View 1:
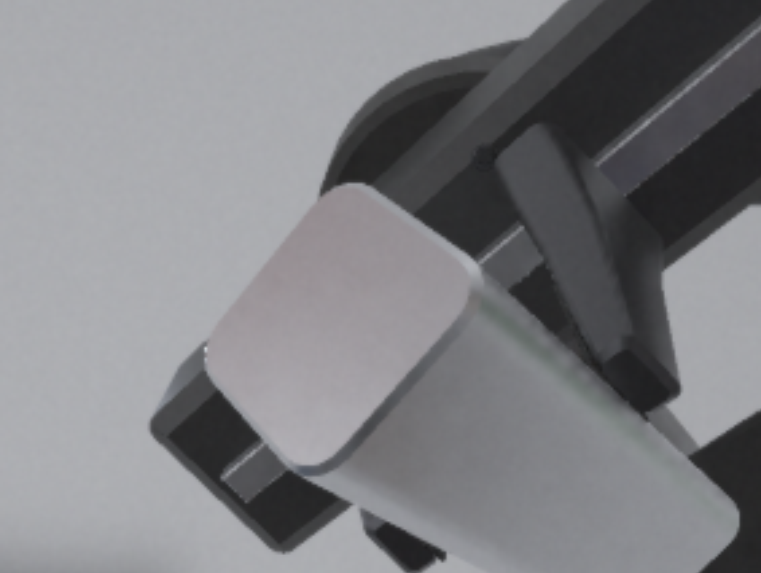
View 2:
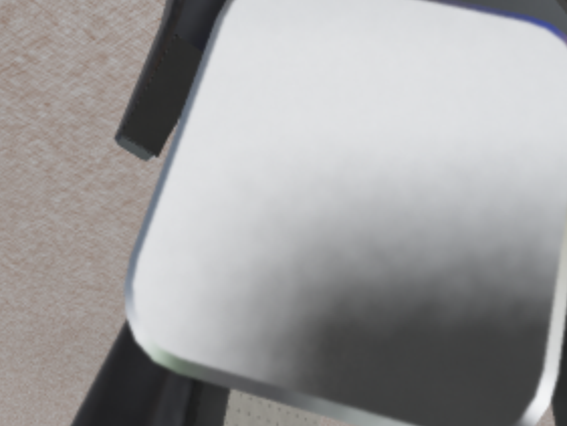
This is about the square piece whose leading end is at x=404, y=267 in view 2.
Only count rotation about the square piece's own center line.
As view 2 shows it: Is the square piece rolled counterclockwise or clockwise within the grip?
clockwise
